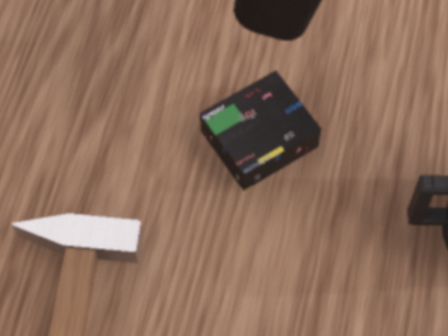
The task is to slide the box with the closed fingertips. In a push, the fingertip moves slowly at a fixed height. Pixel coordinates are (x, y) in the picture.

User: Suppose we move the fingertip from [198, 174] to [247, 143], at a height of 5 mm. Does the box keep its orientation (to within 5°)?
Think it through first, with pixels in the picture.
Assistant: In the picture, it goes mostly right.
The center of mass is at [259, 130]. Projected to the push's height, it's at [259, 136].
The push's line passes through the center of mass.
Pushing right, through the center of mass, slides it with almost no turn.
Answer: Yes
